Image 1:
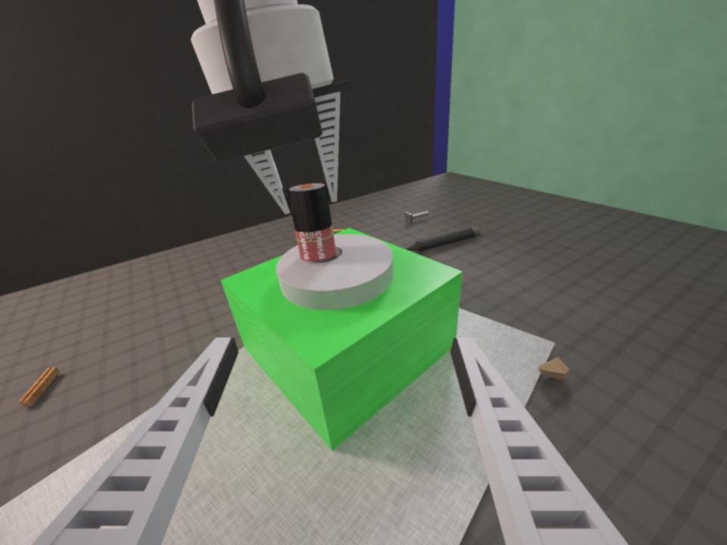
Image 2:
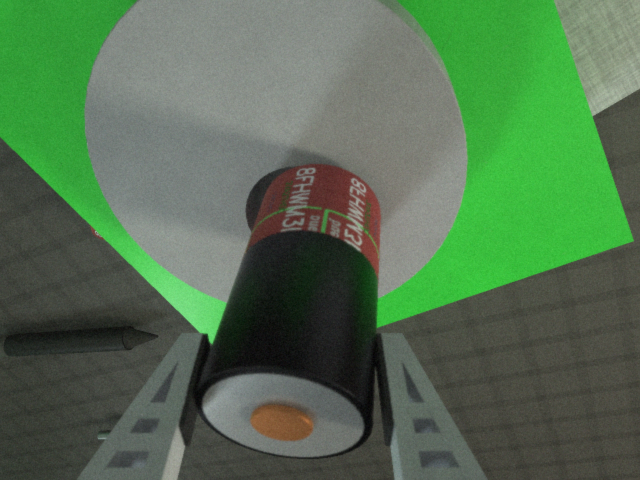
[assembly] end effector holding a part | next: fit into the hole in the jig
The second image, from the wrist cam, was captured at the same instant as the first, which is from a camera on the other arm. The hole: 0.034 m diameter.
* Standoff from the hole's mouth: 0.002 m
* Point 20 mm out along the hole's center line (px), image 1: [321, 233]

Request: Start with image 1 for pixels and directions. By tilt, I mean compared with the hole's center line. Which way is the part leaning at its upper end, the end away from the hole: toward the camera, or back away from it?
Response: Back away from it
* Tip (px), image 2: [321, 213]
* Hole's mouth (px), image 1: [324, 253]

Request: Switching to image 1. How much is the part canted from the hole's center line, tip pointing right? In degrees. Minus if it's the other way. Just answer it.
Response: 0.2

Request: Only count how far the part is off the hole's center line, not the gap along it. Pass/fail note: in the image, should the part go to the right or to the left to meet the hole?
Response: To the right

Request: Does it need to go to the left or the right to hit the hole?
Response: right

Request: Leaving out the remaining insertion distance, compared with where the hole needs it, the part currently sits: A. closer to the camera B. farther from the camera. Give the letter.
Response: A

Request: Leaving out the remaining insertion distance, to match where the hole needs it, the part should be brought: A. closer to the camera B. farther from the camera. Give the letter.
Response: B
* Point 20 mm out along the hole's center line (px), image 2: [291, 262]
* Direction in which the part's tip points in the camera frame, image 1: [0.10, 0.90, 0.42]
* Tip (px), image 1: [318, 254]
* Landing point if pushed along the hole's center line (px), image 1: [318, 256]
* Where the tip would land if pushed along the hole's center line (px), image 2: [322, 210]
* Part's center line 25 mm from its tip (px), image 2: [309, 278]
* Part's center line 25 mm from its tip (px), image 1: [313, 228]
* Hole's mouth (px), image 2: [303, 219]
